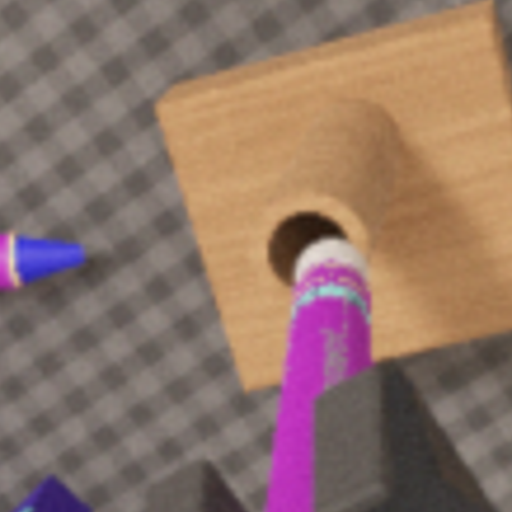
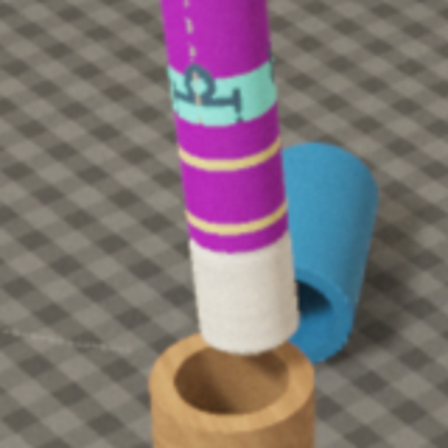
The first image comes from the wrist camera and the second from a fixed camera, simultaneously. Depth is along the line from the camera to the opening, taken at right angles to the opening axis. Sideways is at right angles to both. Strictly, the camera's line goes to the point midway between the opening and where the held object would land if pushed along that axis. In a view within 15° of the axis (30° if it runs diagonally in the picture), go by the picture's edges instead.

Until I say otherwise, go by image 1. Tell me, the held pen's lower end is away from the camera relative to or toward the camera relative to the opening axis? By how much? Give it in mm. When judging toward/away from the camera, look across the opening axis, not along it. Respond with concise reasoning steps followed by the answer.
Image 1: leading end at [332, 274], opening at [309, 253]
Image 2: leading end at [250, 333], opening at [232, 378]
Let g be the gap along the axis, d the offset away from image 1's camera, and s the offset to the right in image 1
s ≈ 3.8 mm
In image 1 it looks 1.4 mm out along the axis: 0.3 g + 0.95 d - 0.03 s = 1.4
In image 2 it looks 4.2 mm out along the axis: 0.77 g - 0.21 d + 0.59 s = 4.2
Solving: g = 2.7 mm, d = 0.7 mm
=> away, 0.7 mm
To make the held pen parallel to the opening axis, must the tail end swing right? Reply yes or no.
no
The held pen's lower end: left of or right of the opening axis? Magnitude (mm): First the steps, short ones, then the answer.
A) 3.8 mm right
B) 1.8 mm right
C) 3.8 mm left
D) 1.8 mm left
Leading end at [332, 274], opening at [309, 253]
Gap along the axis ≈ 2.7 mm
Pushed straight in, it lands at [335, 268]
Its miss has a component of 29.6 px right
Scale that way ≈ 7.8 px/mm
Offset = 29.6 / 7.8 = 3.8 mm
=> A
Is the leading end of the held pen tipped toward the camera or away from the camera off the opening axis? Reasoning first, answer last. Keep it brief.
If it were straight, the held pen would be seen about 18° from end-on
It's seen about 13° from end-on
Its tail end leans 18 - 13 = 5° toward the camera, so its leading end points away from the camera
=> away
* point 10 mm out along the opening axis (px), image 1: [300, 275]
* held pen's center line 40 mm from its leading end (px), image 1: [328, 359]
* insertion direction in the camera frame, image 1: [0.11, -0.43, 0.90]
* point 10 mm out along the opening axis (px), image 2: [229, 295]
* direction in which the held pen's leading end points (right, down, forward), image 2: [0.05, 0.86, 0.50]
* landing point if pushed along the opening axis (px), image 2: [251, 355]
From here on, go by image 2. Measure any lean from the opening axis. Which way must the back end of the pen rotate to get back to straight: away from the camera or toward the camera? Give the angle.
Toward the camera, 5°
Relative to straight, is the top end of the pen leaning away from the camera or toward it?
It leans 5 degrees away from the camera.
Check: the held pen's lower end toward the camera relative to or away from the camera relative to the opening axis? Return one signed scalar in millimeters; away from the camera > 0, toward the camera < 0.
3.4
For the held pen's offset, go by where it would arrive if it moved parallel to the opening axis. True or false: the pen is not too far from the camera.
False
